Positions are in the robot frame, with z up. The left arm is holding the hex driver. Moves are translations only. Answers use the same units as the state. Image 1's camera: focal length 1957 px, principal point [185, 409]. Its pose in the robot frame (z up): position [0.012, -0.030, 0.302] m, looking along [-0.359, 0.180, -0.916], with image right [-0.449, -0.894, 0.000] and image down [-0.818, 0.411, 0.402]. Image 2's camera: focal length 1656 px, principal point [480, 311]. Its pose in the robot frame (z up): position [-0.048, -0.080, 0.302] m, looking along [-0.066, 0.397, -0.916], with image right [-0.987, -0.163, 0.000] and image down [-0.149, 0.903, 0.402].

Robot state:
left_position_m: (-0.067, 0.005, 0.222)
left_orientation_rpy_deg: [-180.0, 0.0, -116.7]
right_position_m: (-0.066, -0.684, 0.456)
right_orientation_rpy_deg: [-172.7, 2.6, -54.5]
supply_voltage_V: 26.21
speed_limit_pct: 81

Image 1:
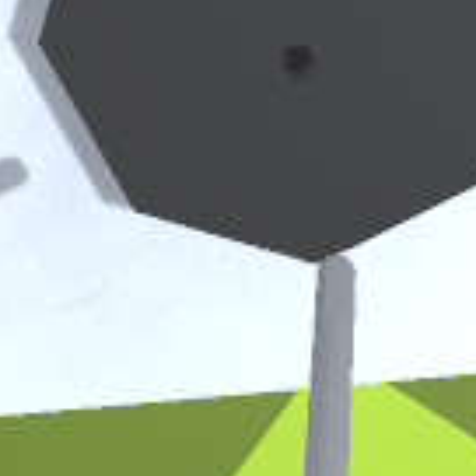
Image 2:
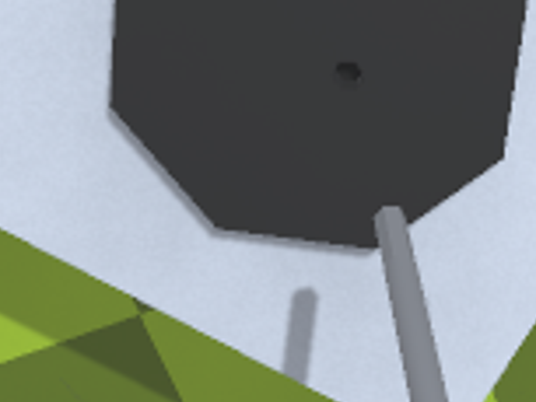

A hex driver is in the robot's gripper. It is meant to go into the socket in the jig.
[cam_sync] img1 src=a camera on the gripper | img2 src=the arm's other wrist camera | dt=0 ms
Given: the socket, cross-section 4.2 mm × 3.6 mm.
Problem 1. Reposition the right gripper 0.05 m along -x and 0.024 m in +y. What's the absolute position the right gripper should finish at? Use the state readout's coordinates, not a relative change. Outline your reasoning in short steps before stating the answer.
Now at (-0.066, -0.684, 0.456)
Move by (-0.050, 0.024, 0.000)
x: -0.066 - 0.050 = -0.116
y: -0.684 + 0.024 = -0.660
z: 0.456 + 0.000 = 0.456
Answer: (-0.116, -0.660, 0.456)

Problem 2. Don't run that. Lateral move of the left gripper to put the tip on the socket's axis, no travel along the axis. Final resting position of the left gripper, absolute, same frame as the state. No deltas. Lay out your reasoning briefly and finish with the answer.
Now at (-0.067, 0.005, 0.222)
Move by (0.008, -0.002, 0.000)
x: -0.067 + 0.008 = -0.059
y: 0.005 - 0.002 = 0.003
z: 0.222 + 0.000 = 0.222
Answer: (-0.059, 0.003, 0.222)

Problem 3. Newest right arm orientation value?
[-172.7, 2.6, -54.5]
